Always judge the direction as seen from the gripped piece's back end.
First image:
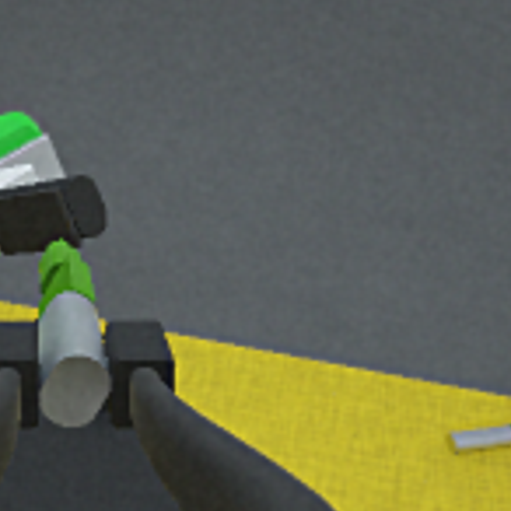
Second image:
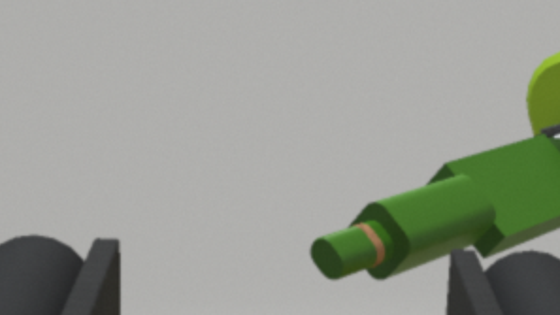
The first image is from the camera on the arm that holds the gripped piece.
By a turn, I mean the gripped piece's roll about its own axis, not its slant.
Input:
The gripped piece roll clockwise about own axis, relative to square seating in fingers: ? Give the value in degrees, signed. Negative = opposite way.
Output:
+29
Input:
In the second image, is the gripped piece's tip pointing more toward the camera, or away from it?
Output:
toward
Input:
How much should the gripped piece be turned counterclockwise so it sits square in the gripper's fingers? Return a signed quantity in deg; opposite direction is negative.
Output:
+29
